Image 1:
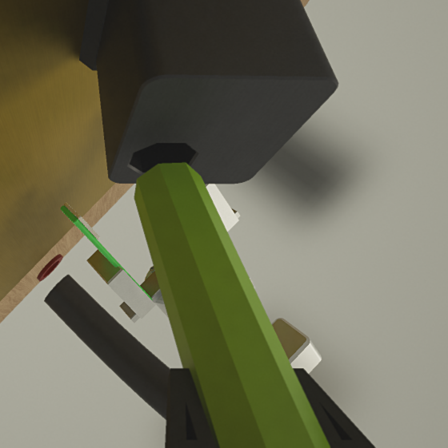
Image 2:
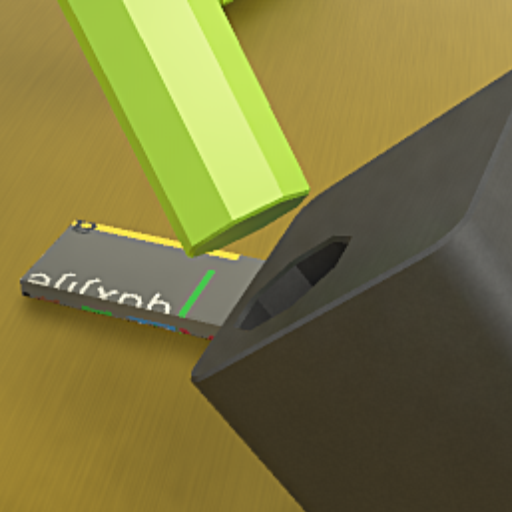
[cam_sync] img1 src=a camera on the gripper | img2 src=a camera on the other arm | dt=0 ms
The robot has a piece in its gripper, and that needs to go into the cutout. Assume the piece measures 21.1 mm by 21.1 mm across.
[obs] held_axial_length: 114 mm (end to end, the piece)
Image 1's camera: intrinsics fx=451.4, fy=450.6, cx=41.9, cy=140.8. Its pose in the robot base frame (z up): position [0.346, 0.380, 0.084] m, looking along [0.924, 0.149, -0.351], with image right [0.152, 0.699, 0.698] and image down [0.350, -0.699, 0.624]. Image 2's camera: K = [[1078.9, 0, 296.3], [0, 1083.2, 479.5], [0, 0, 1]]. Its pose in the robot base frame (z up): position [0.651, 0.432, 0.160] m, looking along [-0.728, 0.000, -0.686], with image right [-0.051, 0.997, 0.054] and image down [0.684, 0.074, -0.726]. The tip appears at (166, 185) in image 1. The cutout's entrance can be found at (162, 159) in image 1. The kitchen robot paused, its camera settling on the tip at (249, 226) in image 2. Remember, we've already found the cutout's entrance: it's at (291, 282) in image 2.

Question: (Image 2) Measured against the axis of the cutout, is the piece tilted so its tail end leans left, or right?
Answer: Right
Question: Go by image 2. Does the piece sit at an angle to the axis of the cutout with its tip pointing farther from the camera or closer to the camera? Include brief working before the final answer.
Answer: If it were straight, the piece would be seen about 80° from end-on
It's seen about 97° from end-on
Its tail end leans 97 - 80 = 17° farther from the camera, so its tip points closer to the camera
Final answer: Closer
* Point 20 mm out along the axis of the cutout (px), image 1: (171, 213)
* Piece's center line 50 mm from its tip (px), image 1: (219, 326)
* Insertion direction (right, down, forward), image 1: [-0.02, -0.85, 0.52]
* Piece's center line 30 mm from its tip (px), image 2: (162, 53)
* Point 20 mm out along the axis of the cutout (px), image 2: (212, 183)
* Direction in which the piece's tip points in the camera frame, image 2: [0.45, 0.89, 0.11]
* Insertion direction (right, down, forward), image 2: [0.61, 0.70, 0.36]
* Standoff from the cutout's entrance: 11.0 mm
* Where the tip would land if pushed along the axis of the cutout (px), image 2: (291, 279)
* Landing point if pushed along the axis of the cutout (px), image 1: (161, 157)
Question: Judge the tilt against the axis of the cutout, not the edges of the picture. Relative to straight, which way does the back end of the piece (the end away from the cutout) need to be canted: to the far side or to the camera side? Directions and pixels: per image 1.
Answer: Far side
